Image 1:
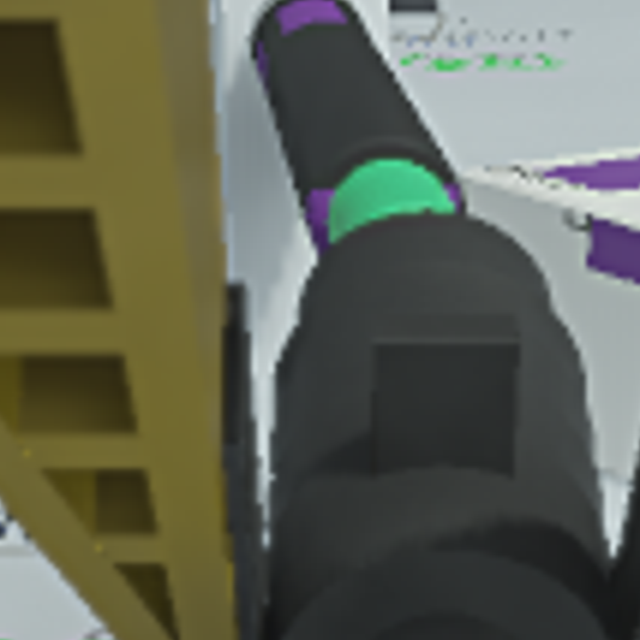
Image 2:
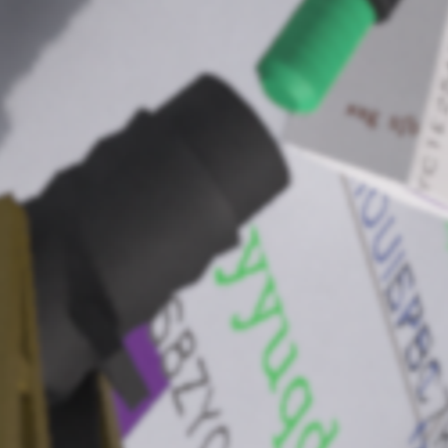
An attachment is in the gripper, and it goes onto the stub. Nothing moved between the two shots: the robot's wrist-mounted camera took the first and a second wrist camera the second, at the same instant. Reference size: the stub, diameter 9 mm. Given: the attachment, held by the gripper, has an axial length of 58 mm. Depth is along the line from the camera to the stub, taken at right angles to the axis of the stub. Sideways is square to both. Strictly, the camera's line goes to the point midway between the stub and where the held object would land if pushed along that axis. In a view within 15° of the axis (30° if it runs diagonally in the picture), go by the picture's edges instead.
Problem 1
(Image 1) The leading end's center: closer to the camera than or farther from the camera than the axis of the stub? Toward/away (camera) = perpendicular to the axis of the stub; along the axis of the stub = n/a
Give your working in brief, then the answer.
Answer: Image 1: leading end at (424, 320), stub at (414, 275)
Image 2: leading end at (245, 128), stub at (279, 96)
Let g be the gap along the axis, d the offset away from image 1's camera, and s the offset to the right in image 1
s ≈ -0.6 mm
In image 1 it looks 2.9 mm out along the axis: 0.26 g + 0.96 d + 0.01 s = 2.9
In image 2 it looks 5.6 mm out along the axis: 0.9 g + 0.4 d + 0.19 s = 5.6
Solving: g = 5.7 mm, d = 1.5 mm
So: farther
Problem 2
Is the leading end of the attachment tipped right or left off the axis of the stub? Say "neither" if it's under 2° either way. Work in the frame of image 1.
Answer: right
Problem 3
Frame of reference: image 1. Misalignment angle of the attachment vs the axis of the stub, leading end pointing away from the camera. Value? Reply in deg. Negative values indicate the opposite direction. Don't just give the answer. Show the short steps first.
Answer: Leading end at (424, 320)
30 mm back along its center line: (438, 597)
If it were straight, that would be at (489, 467)
The difference has a component of 107.1 px farther from the camera
At about 17.33 px/mm, that's 107.1 / 17.33 = 6.2 mm
Its back end leans asin(6.2 / 30) = 12° that way, so its leading end points closer to the camera
So: -12
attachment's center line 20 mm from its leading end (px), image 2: (118, 232)
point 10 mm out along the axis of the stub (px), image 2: (236, 158)
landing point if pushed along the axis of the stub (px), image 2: (269, 93)
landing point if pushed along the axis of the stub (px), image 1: (414, 298)
